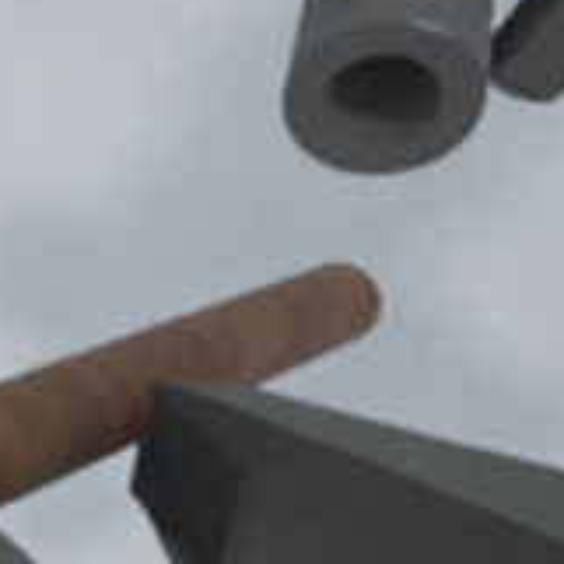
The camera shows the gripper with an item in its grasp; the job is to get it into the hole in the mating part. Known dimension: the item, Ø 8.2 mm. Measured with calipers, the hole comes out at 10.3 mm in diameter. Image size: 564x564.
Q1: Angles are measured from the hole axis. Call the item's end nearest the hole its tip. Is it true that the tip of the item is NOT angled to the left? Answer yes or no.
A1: yes
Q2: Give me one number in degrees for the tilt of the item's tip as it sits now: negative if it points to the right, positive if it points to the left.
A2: -17°
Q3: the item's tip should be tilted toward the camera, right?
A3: yes
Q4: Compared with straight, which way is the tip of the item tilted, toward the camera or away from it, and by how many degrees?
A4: Away from the camera, 29°
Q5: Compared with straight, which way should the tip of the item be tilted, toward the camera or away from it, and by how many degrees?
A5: Toward the camera, 29°
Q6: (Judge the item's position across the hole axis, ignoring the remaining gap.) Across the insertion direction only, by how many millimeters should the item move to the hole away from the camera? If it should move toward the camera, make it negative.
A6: -16.0 mm
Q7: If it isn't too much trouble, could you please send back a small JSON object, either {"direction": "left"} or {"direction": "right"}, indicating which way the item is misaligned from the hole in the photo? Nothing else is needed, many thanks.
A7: {"direction": "left"}
